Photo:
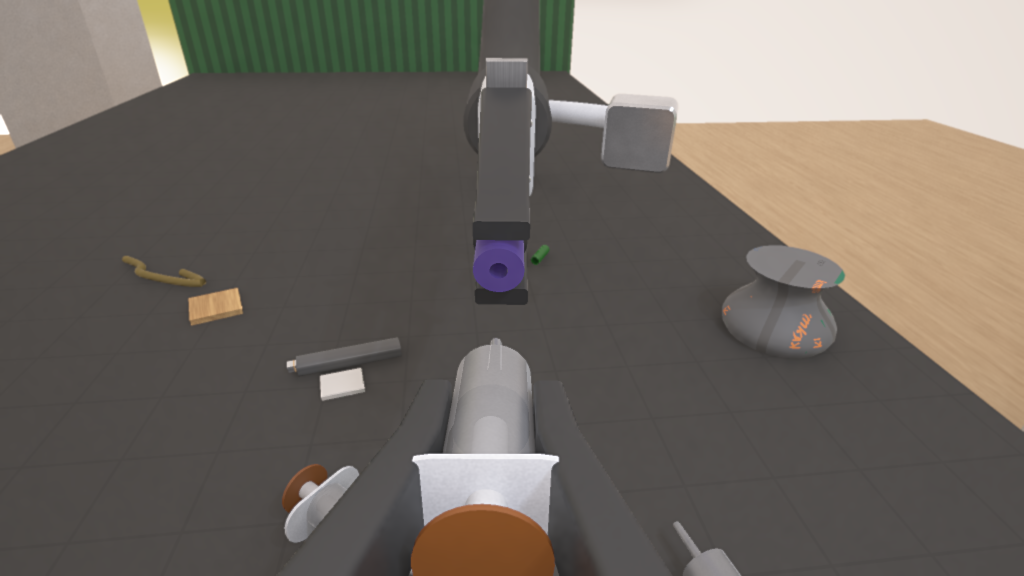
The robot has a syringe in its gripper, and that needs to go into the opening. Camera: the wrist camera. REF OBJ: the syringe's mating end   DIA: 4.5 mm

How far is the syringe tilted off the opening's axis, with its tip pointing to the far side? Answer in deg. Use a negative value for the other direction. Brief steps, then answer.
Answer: If it were straight, the syringe would be seen about 40° from end-on
It's seen about 27° from end-on
Its rear end leans 40 - 27 = 13° to the near side, so its tip points to the far side
So: +13
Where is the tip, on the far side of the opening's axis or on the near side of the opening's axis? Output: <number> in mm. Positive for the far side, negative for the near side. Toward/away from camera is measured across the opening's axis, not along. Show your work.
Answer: Tip at (496, 342), opening at (498, 270)
Gap along the axis ≈ 35.4 mm
Pushed straight in, it lands at (498, 284)
Its miss has a component of 14.0 px to the far side
Scale that way ≈ 2.14 px/mm
Offset = 14.0 / 2.14 = 6.5 mm
So: +6.5
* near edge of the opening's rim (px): (499, 262)
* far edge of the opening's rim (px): (498, 278)
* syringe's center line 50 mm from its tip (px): (490, 433)
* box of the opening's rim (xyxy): [489, 263, 507, 278]
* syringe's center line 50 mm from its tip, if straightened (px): (489, 465)
